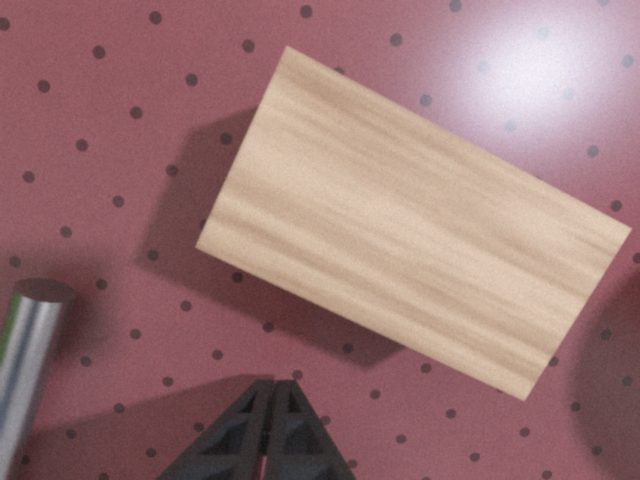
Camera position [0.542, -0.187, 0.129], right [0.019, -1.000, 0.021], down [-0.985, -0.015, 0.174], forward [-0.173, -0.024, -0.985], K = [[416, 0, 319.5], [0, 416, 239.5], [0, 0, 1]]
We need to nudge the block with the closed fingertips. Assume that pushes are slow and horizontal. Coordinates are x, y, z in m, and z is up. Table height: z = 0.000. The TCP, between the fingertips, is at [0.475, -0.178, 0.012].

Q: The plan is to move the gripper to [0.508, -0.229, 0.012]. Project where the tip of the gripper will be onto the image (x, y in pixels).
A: [451, 286]

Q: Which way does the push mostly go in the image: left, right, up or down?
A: right

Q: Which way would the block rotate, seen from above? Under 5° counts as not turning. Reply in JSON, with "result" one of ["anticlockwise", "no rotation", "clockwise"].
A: {"result": "anticlockwise"}
